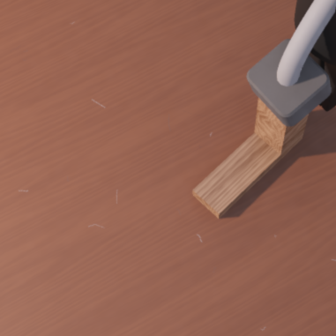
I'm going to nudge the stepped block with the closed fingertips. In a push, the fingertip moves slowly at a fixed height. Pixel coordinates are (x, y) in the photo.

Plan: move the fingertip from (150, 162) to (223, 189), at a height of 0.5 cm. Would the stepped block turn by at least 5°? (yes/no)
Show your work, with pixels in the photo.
In the photo, it goes mostly right.
The center of mass is at (269, 134). Projected to the push's height, it's at (267, 146).
The push's line passes below the center of mass.
Pushing right, below the center of mass, turns it counterclockwise.
Answer: yes
